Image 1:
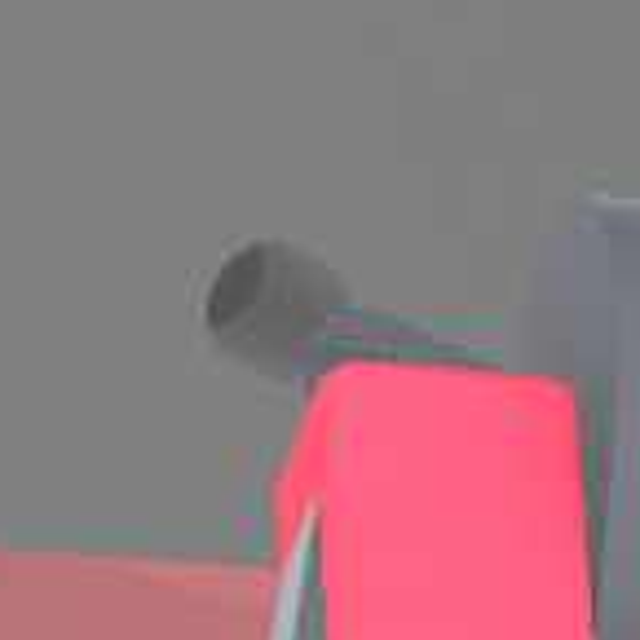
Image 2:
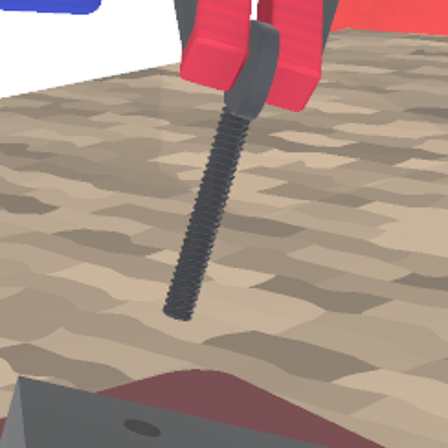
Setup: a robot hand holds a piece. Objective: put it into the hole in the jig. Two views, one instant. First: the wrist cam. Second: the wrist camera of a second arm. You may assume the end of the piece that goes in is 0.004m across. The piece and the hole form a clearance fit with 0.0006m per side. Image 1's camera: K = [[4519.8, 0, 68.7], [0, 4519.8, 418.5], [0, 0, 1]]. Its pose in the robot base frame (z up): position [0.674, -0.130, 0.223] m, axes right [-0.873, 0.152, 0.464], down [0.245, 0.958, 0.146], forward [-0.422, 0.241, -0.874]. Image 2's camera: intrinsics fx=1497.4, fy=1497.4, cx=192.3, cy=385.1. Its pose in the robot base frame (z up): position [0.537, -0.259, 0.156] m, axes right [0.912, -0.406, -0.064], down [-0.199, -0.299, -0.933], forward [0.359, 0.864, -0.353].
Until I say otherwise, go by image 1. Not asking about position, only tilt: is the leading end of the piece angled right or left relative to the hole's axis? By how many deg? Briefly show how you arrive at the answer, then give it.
Leading end at [358, 366]
30 mm back along its center line: [585, 492]
If it were straight, that would be at [576, 502]
The difference has a component of 8.3 px right
At about 37.75 px/mm, that's 8.3 / 37.75 = 0.2 mm
Its tail end leans asin(0.2 / 30) = 0° that way
=> 0°
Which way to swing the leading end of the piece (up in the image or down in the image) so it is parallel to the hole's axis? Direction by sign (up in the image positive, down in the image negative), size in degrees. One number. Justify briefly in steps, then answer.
Leading end at [358, 366]
30 mm back along its center line: [585, 492]
If it were straight, that would be at [576, 502]
The difference has a component of 10.0 px up in the image
At about 38.18 px/mm, that's 10.0 / 38.18 = 0.3 mm
Its tail end leans asin(0.3 / 30) = 1° that way, so its leading end points down in the image
=> 1
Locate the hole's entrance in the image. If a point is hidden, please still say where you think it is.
[278, 312]
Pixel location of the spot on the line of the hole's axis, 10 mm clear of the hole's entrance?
[329, 343]
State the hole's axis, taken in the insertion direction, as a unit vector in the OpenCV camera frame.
[-0.13, -0.13, 0.98]
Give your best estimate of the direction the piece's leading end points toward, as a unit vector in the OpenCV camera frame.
[-0.13, -0.12, 0.98]
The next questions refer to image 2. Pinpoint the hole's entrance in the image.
[142, 427]
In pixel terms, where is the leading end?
[176, 315]
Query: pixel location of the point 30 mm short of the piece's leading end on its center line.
[247, 80]
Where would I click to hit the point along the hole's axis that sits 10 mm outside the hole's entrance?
[164, 355]
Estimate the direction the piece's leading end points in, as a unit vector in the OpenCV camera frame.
[-0.28, 0.91, 0.30]
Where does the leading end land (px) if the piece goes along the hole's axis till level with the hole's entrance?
[142, 427]
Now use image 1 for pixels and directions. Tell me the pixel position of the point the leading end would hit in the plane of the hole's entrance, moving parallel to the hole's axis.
[277, 316]
